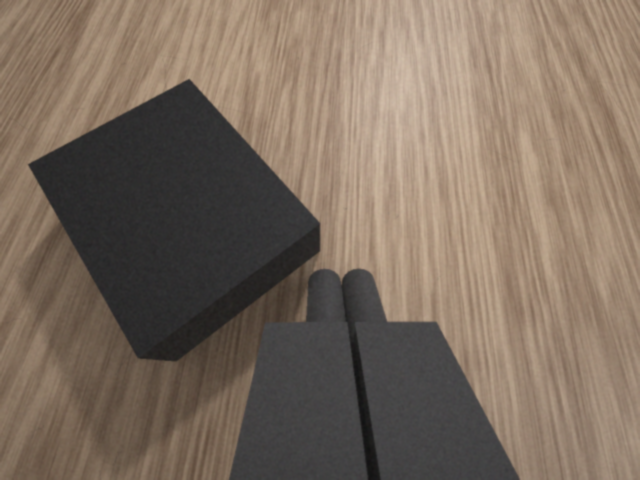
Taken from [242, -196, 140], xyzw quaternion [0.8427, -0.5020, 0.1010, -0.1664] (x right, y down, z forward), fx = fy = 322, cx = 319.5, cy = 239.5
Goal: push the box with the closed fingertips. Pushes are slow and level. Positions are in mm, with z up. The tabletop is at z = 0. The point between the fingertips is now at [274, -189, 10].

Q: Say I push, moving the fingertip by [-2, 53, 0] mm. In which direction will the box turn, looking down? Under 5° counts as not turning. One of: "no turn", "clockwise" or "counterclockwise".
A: no turn

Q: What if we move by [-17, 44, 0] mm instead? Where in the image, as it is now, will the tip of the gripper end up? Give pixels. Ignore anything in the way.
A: [229, 274]

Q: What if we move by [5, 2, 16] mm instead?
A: [344, 264]
